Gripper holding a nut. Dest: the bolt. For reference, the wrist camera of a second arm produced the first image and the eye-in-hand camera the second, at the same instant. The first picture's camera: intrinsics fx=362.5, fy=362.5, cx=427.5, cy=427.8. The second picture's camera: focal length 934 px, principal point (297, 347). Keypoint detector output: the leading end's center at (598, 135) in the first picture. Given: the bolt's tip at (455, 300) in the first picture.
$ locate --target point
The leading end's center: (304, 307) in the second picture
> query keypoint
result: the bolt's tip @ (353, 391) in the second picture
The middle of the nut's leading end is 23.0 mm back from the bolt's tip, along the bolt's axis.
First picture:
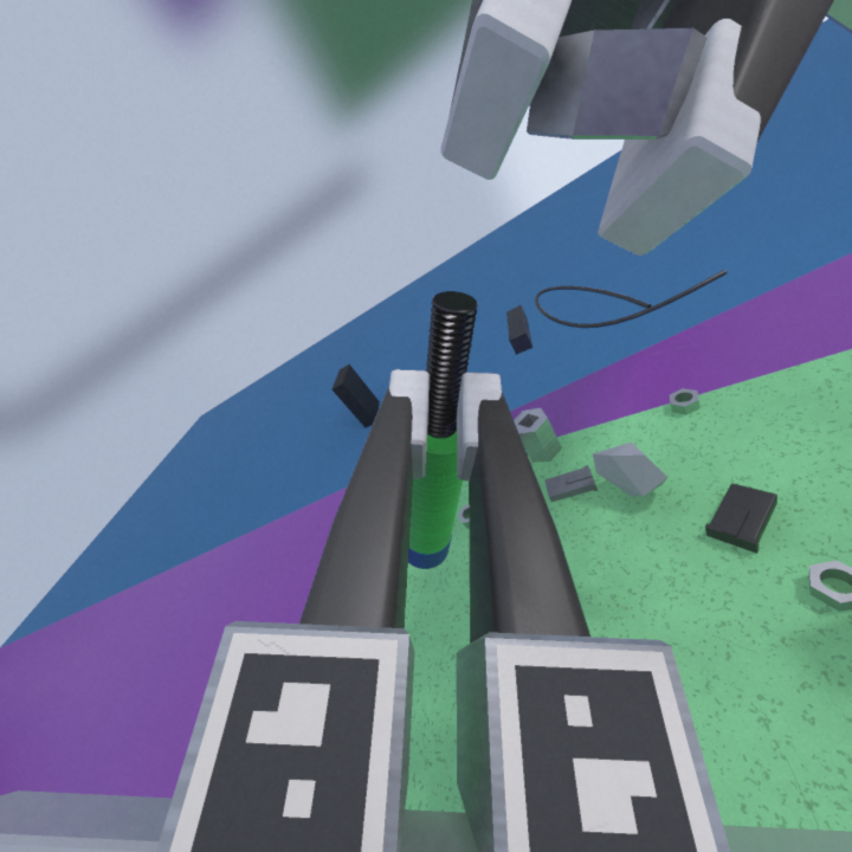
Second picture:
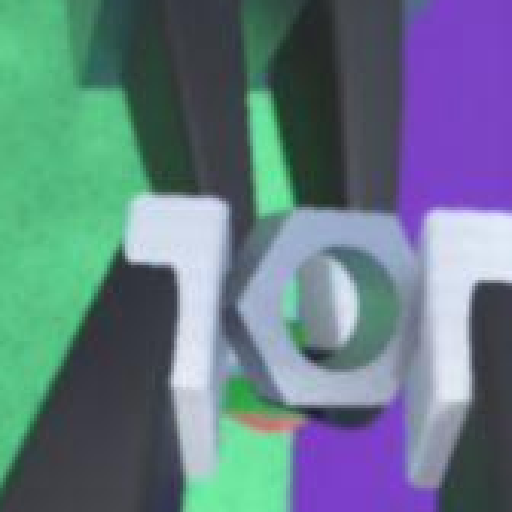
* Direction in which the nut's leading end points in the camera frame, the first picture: [0.00, 0.74, 0.67]
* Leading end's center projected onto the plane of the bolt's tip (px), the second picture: (231, 309)

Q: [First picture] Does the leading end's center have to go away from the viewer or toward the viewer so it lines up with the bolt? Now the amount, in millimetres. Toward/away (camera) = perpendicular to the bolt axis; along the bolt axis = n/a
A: 6.7 mm away

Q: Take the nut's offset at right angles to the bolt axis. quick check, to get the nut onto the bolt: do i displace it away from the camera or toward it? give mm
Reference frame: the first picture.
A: away from the camera, 6.7 mm

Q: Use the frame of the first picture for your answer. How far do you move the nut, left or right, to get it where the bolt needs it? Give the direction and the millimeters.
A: 13.5 mm left

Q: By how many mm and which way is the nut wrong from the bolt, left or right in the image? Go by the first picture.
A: 13.5 mm right
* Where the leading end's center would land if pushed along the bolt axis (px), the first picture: (537, 333)
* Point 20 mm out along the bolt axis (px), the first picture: (473, 148)

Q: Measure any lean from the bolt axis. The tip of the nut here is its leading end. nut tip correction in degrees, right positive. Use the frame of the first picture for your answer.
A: -4

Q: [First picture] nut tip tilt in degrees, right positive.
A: 4
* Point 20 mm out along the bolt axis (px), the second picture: (442, 411)
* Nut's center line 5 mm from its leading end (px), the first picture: (614, 67)
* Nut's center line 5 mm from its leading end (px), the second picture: (332, 308)
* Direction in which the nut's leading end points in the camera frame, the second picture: [-0.37, -0.06, 0.93]
